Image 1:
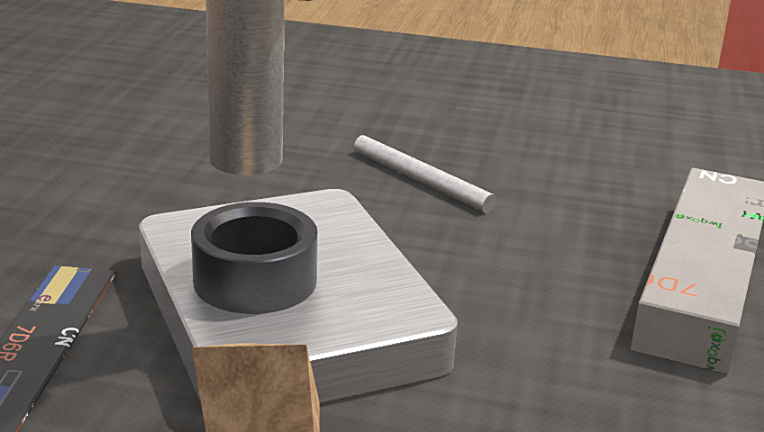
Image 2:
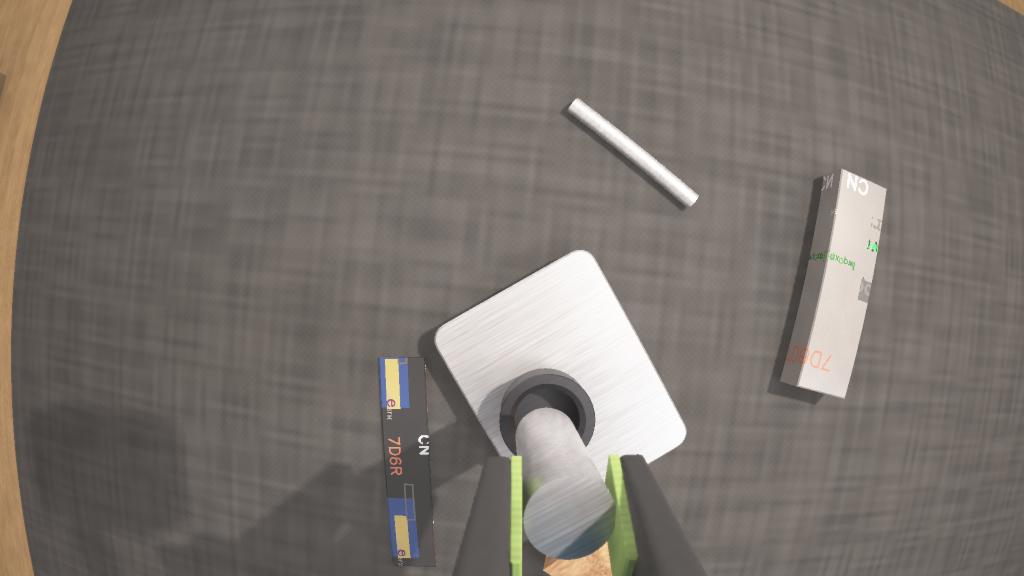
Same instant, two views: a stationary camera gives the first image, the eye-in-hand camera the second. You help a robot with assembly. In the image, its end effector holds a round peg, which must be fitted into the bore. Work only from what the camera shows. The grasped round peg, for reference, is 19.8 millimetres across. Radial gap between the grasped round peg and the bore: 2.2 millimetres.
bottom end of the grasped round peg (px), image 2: [545, 436]
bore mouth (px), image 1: [254, 229]
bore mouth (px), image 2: [547, 421]
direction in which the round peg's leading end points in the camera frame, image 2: [-0.03, -0.02, 1.00]
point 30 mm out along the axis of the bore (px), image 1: [253, 131]
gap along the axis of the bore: 21.9 mm
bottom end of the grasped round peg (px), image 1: [245, 158]
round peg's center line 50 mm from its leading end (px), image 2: [562, 491]
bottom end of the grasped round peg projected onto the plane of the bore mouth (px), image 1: [247, 229]
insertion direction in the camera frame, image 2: [-0.01, 0.00, 1.00]
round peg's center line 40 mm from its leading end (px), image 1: [245, 17]
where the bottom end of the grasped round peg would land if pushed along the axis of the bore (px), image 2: [542, 422]
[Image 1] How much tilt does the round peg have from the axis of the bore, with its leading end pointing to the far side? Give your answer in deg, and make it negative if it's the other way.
+1
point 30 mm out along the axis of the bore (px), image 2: [553, 442]
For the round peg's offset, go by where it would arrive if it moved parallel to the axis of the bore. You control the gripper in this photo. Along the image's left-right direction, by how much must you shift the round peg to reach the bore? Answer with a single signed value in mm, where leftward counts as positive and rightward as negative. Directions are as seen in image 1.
-2.1 mm
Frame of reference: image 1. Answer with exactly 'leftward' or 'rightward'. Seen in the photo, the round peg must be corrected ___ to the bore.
rightward
